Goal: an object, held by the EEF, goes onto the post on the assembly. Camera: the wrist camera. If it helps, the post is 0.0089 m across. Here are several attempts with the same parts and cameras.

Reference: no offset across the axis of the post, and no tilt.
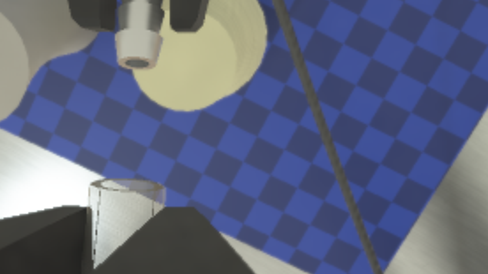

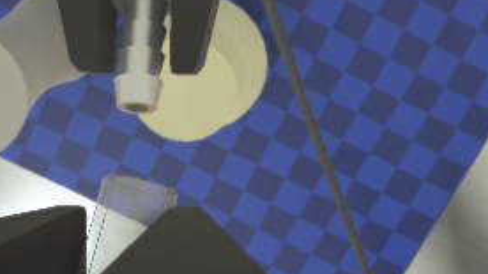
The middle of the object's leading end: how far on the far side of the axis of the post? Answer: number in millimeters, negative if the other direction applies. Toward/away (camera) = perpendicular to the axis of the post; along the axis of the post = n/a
-0.3

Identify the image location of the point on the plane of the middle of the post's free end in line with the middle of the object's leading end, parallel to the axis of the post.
(147, 108)

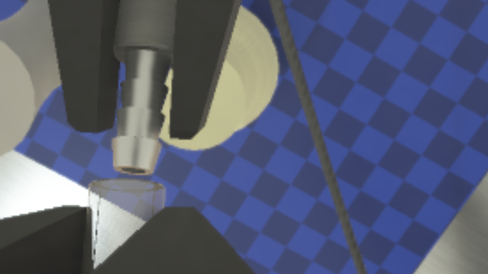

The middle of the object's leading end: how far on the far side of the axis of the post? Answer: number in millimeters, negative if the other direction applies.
-2.4

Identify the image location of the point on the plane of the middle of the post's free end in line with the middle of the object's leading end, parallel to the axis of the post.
(130, 167)

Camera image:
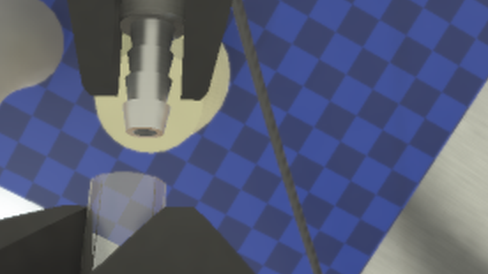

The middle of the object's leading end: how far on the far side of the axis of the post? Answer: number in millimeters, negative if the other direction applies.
-2.9

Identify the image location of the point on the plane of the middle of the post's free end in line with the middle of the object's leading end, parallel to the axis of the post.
(133, 127)

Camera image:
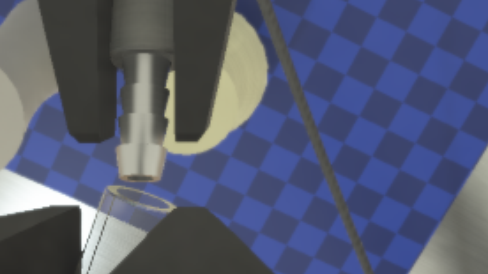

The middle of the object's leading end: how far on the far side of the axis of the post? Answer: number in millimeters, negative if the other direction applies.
-1.7

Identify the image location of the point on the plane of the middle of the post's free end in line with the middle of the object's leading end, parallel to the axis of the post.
(144, 176)

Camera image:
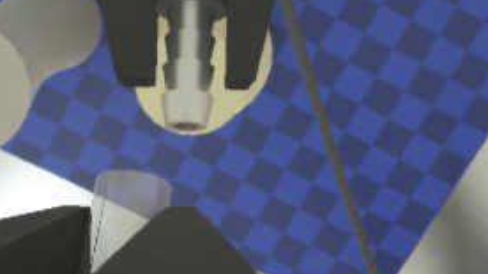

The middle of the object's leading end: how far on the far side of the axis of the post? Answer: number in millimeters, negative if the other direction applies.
10.6

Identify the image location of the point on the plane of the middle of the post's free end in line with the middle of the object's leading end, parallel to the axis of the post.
(137, 140)

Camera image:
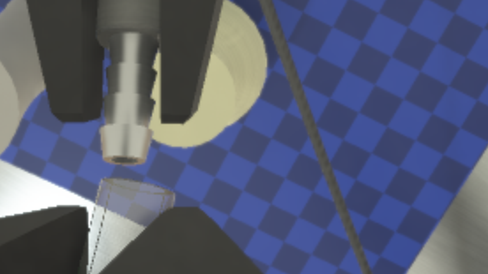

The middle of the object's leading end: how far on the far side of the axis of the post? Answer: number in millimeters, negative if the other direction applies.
4.8

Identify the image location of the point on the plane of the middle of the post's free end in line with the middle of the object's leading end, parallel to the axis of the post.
(140, 167)

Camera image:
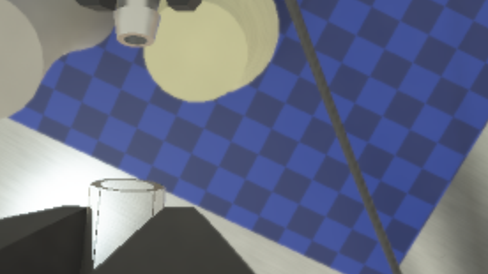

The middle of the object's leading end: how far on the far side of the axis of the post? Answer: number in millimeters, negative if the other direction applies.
-1.9

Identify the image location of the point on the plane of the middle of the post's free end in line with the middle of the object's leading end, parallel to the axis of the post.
(139, 36)
